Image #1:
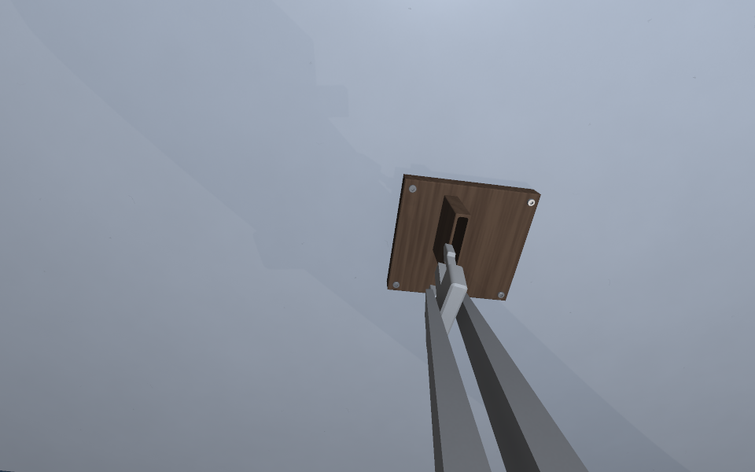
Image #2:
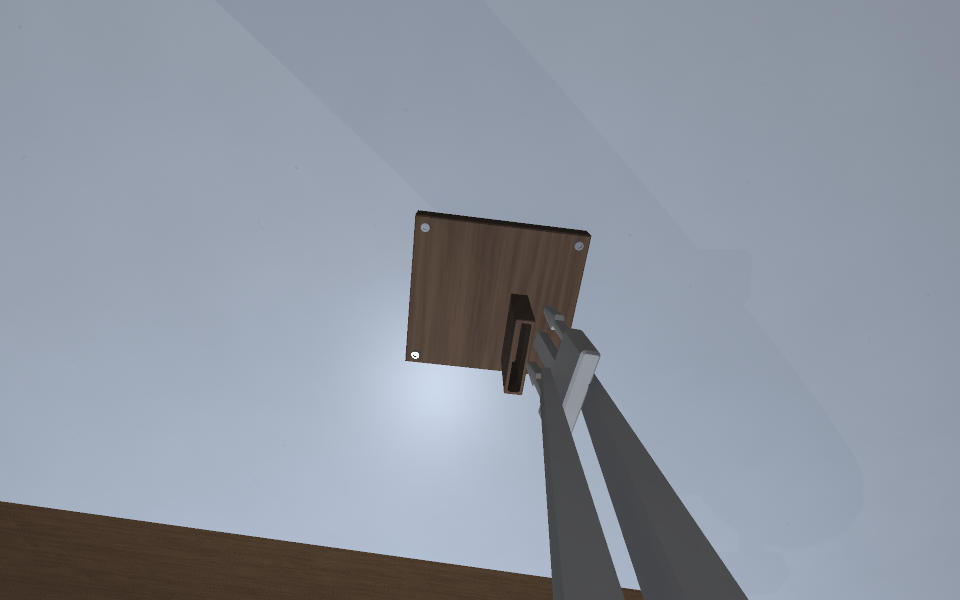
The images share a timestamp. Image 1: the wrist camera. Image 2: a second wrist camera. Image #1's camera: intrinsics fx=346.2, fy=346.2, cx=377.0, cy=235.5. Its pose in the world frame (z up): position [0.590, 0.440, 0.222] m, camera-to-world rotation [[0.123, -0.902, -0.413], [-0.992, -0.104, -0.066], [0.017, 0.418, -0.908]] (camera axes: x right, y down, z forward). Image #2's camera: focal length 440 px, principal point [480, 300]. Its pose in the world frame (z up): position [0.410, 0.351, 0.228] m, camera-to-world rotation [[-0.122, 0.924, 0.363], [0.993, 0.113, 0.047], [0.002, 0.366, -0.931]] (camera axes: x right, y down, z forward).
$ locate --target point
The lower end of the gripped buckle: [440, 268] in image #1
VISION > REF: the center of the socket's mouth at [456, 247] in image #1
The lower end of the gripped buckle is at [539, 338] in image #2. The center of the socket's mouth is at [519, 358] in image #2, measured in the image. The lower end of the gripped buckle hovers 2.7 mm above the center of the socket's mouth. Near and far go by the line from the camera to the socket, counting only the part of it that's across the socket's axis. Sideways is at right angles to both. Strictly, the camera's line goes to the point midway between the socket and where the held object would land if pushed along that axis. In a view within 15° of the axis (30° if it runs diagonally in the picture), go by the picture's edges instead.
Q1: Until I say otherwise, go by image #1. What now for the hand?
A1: Swing the gripped buckle's back end 6 deg to the right and 4 deg further from the camera, pivoting on its leading end. Turn it 6 deg anticlockwise, as seen from its back end. Shift the gripped buckle 13.0 mm to the right and 7.4 mm nearer to the camera. Then push it straight in.
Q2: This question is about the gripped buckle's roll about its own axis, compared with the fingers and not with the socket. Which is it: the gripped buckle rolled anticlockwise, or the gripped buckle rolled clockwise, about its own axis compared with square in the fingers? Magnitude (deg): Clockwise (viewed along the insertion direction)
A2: clockwise, 15 deg
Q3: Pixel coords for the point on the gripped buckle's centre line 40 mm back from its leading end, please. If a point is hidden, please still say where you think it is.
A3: [444, 309]
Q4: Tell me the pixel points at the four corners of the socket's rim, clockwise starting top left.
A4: [458, 216], [468, 217], [454, 275], [444, 274]
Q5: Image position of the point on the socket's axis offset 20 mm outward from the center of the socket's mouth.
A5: [464, 264]
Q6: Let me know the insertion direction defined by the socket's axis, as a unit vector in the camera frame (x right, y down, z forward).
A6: [-0.02, -0.42, 0.91]
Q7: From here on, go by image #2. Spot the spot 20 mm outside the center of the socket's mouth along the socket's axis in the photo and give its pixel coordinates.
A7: [523, 381]
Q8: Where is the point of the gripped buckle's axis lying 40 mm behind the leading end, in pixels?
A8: [567, 387]
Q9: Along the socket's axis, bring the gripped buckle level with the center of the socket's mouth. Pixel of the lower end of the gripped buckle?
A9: [539, 335]
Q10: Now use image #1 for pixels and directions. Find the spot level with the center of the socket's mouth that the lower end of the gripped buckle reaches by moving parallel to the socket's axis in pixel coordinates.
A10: [439, 265]
